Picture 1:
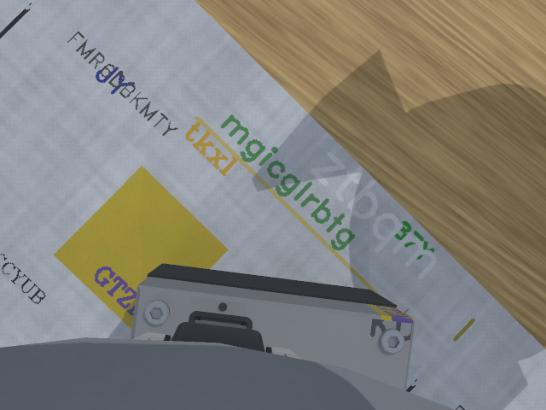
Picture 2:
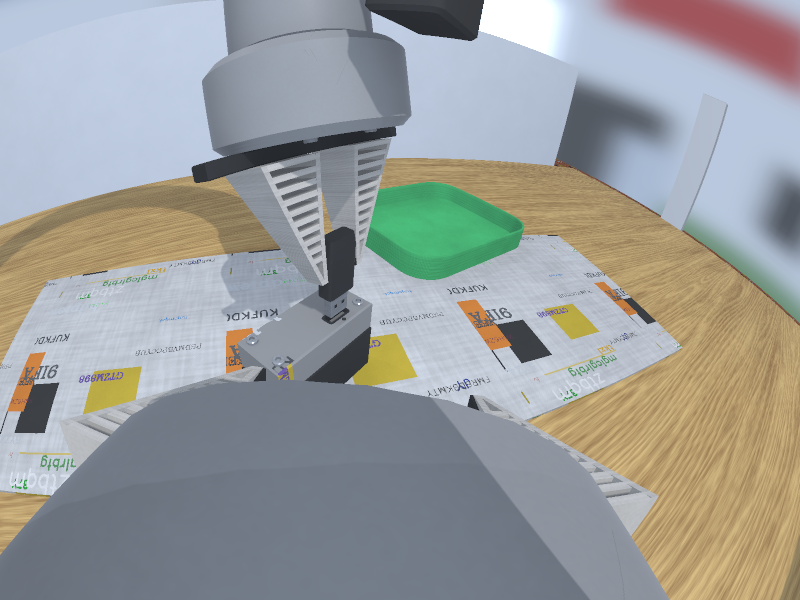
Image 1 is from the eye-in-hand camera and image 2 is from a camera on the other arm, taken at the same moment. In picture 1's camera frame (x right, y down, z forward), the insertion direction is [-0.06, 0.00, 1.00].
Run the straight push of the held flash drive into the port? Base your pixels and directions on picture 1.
Yes. It's lined up and straight, so push it straight in.
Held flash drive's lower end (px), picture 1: [219, 332]
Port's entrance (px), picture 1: [219, 329]
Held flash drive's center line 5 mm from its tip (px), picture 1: [219, 337]
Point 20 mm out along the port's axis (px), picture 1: [216, 352]
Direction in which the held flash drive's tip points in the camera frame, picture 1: [-0.06, 0.00, 1.00]
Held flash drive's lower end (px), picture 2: [335, 310]
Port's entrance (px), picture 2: [335, 314]
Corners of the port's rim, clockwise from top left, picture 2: [323, 318], [340, 306], [347, 310], [331, 323]
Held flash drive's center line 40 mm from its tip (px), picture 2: [337, 239]
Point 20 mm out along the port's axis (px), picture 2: [336, 281]
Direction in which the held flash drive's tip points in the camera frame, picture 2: [-0.13, 0.79, 0.60]
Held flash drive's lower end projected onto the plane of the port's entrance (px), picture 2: [335, 314]
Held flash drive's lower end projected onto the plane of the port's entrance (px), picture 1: [220, 329]
